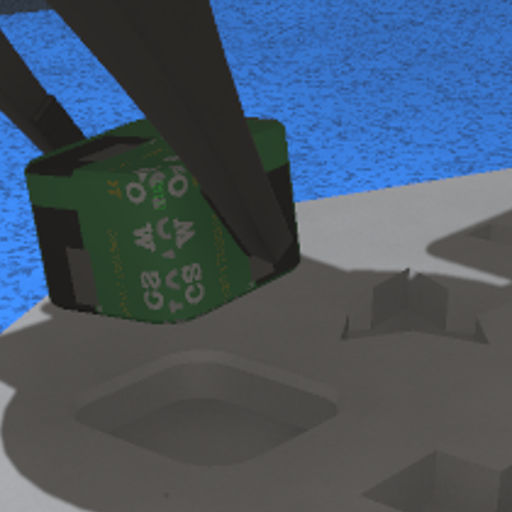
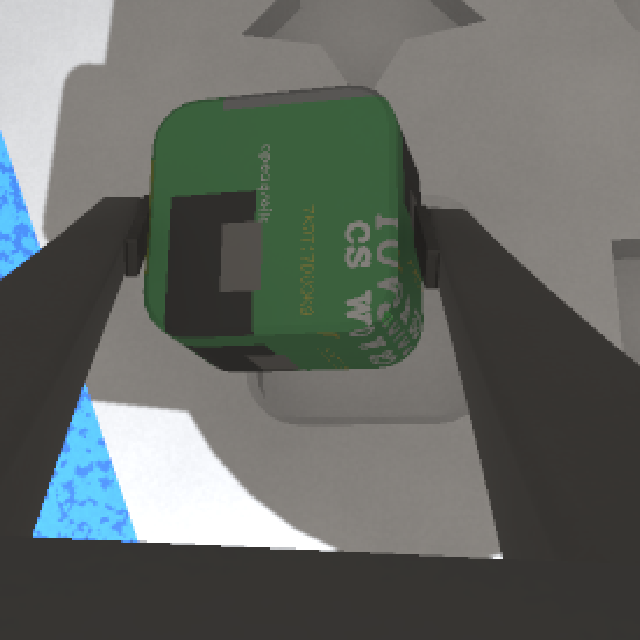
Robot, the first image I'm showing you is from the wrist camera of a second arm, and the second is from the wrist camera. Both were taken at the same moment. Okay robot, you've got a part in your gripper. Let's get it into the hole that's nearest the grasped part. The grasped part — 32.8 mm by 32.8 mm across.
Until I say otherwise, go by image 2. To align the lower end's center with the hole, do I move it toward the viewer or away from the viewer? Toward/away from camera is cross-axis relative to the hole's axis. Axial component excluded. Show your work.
Image 2: lower end at [309, 260], hole at [366, 306]
Image 1: lower end at [175, 284], hole at [206, 403]
Let g be the gap along the axis, d the offset away from image 2's camera, and s the offset to the right in image 2
s ≈ -7.0 mm
In image 2 it looks 7.8 mm out along the axis: 0.33 g + 0.94 d + 0.05 s = 7.8
In image 1 it looks 19.2 mm out along the axis: 0.91 g + 0.35 d - 0.21 s = 19.2
Solving: g = 18.7 mm, d = 2.1 mm
=> toward
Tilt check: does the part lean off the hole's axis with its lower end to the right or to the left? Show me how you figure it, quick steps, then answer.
Lower end at [309, 260]
20 mm back along its center line: [273, 214]
If it were straight, that would be at [293, 204]
The difference has a component of 22.3 px to the left
At about 7.78 px/mm, that's 22.3 / 7.78 = 2.9 mm
Its rear end leans asin(2.9 / 20) = 8° that way, so its lower end points to the right
=> right
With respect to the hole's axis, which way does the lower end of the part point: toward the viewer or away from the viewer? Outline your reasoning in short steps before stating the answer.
Lower end at [309, 260]
20 mm back along its center line: [273, 214]
If it were straight, that would be at [293, 204]
The difference has a component of 5.4 px toward the viewer
At about 7.04 px/mm, that's 5.4 / 7.04 = 0.8 mm
Its rear end leans asin(0.8 / 20) = 2° that way, so its lower end points away from the viewer
=> away
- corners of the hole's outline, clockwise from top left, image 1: [56, 408], [197, 346], [356, 398], [217, 470]
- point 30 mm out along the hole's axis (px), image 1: [206, 225]
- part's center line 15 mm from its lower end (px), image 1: [160, 193]
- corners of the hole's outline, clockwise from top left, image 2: [259, 209], [473, 201], [485, 413], [254, 416]
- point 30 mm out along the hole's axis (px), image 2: [354, 233]
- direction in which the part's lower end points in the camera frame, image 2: [0.28, 0.31, 0.91]
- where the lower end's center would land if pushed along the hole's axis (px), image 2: [320, 302]
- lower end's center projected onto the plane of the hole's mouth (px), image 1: [176, 390]
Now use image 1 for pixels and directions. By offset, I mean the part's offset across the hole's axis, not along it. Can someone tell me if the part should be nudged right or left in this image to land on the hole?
It should be nudged right.
